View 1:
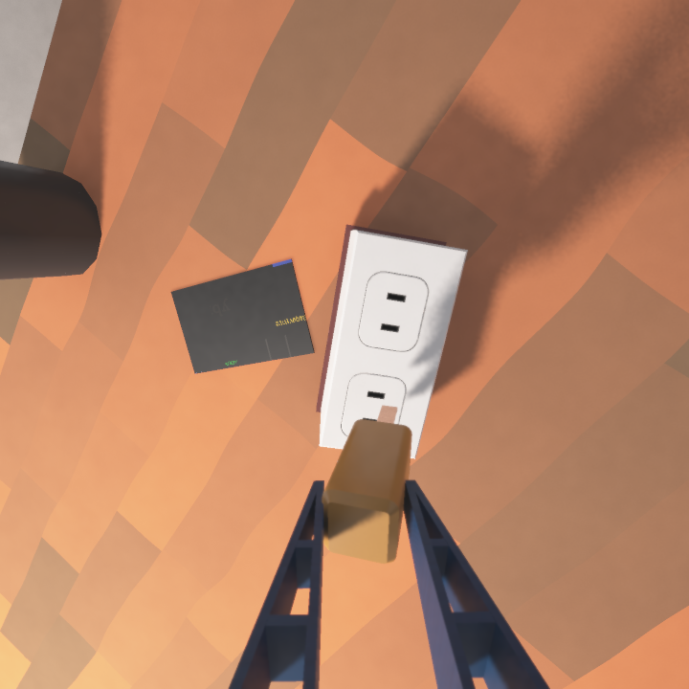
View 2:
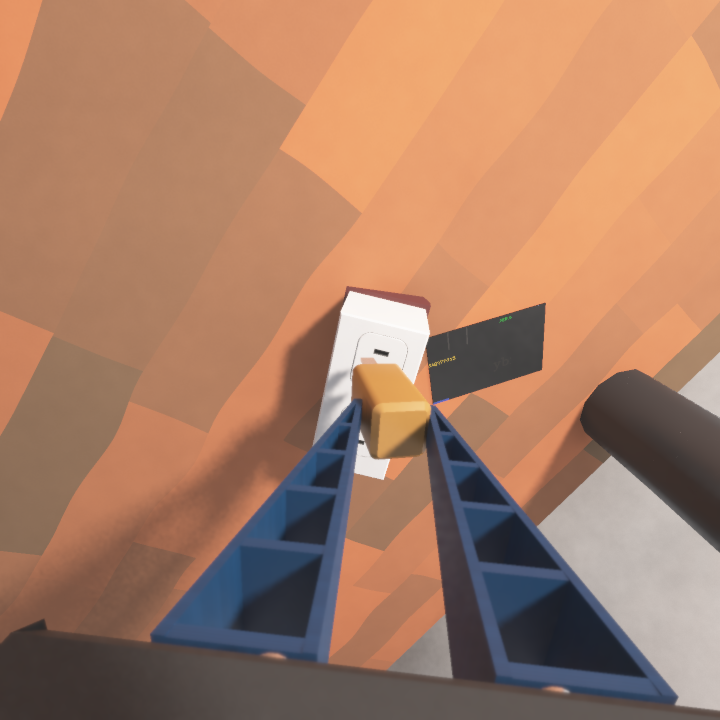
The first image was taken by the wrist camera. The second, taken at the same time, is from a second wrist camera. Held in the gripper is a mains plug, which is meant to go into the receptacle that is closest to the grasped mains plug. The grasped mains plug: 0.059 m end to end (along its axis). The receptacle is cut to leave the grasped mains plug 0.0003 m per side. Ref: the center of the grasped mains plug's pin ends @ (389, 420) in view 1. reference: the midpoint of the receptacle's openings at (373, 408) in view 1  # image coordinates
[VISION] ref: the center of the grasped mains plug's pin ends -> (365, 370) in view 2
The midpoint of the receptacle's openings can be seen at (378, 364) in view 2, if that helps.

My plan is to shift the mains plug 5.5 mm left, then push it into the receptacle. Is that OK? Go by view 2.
Not yet. That move goes the wrong way. Tilt the mains plug's back end 16° left and 6° to the far side, pivoting on its tip. Twist it 9° clockwise, as seen from its back end. Move the mains plug 5.5 mm right. Then push it straight in.
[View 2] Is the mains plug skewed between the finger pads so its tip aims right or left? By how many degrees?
Left, 16°
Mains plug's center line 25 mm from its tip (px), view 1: (378, 457)
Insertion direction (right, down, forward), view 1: [-0.04, -0.28, 0.96]
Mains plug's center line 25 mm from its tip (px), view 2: (378, 393)
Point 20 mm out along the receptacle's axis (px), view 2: (376, 382)
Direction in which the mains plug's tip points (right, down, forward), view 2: [-0.20, -0.35, 0.92]
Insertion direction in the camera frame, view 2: [0.09, -0.41, 0.91]
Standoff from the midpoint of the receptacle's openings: 10.4 mm
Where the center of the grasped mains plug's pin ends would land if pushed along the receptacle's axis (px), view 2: (367, 361)
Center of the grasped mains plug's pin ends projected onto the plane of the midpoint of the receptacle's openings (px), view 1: (385, 409)
